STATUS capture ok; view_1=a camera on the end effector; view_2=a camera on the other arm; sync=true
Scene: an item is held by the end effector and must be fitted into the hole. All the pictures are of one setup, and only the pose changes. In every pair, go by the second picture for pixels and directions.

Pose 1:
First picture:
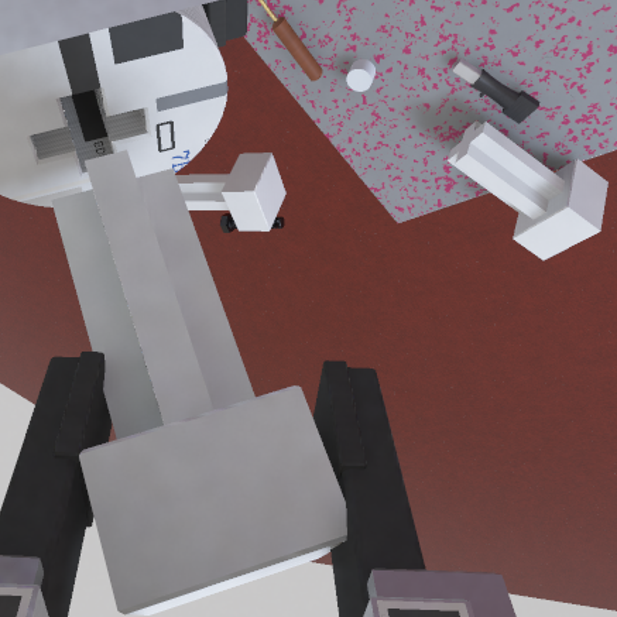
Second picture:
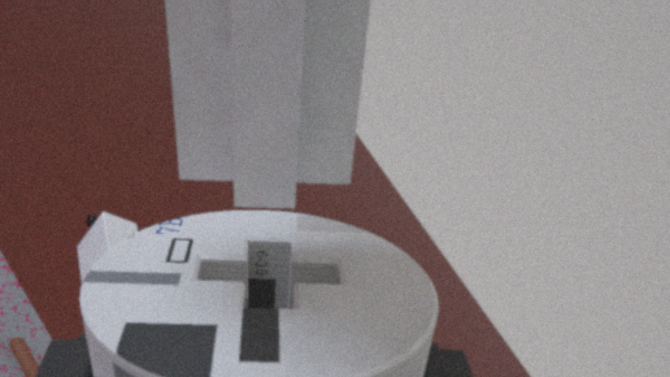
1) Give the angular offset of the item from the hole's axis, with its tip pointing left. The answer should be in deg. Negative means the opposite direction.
0
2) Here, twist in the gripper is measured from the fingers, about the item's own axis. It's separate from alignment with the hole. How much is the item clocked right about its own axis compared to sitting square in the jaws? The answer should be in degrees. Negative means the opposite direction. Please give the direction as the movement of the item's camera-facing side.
1
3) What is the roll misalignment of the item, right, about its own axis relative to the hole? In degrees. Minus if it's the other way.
0
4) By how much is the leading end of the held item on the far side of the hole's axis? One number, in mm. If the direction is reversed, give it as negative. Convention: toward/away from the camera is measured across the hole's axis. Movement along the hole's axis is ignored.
-6.3
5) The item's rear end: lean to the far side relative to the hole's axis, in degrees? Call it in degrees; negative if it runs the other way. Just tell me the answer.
-4
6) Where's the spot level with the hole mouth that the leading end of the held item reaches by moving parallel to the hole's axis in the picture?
x=262, y=280

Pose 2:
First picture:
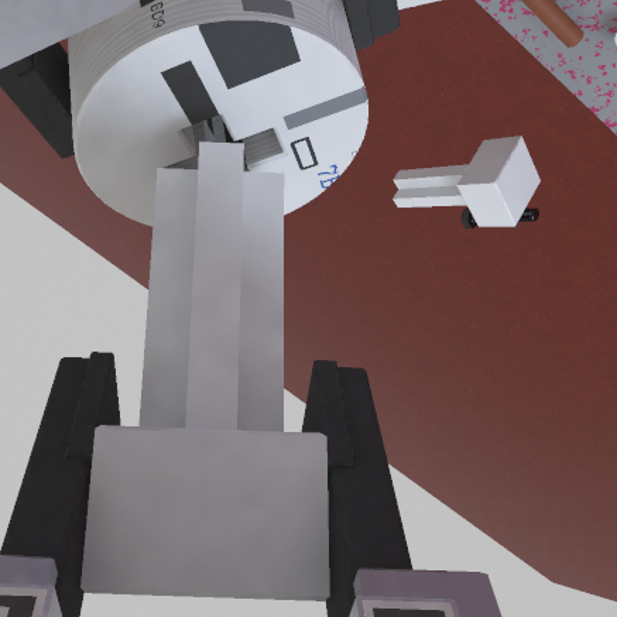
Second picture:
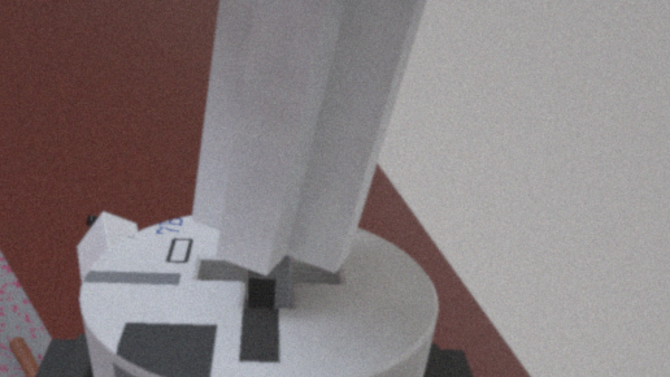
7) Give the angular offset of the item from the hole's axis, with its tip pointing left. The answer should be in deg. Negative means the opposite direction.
9
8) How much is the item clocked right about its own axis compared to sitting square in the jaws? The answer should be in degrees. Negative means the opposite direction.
0
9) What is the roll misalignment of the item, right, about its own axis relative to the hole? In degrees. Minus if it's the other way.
-22
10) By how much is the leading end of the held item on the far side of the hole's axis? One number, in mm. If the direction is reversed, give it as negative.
-5.8
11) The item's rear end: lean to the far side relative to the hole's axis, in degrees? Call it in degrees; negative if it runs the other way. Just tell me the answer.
0
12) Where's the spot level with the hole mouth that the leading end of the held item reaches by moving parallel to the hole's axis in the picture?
x=269, y=280
